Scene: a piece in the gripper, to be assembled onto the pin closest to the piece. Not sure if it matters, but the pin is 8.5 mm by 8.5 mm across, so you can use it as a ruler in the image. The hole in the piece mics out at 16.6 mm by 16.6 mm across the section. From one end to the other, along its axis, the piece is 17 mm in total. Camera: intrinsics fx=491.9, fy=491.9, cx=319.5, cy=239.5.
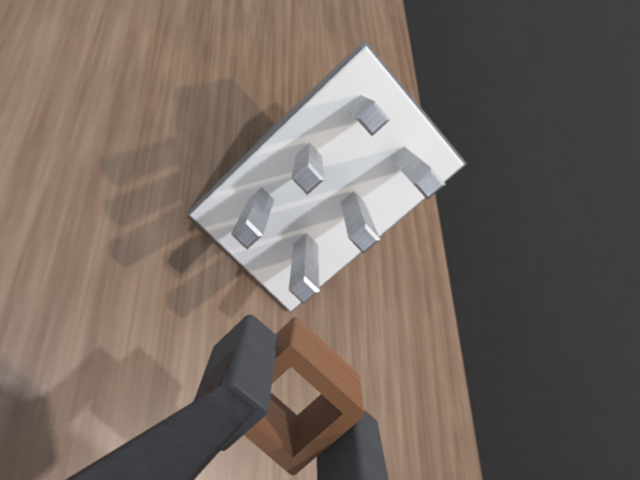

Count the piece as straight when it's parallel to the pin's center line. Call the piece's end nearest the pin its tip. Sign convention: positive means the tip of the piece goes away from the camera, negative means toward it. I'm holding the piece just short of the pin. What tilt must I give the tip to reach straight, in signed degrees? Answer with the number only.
-5
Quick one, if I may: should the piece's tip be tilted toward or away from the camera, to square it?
Toward
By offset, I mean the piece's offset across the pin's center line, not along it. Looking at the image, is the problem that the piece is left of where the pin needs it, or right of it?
It's left of it.
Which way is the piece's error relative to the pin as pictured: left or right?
Left
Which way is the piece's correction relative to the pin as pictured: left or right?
Right
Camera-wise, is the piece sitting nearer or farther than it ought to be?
nearer
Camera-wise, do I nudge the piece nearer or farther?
farther
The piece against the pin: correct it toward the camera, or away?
away
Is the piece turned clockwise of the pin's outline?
No.
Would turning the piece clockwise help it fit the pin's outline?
Yes.
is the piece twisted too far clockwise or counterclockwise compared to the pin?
counterclockwise
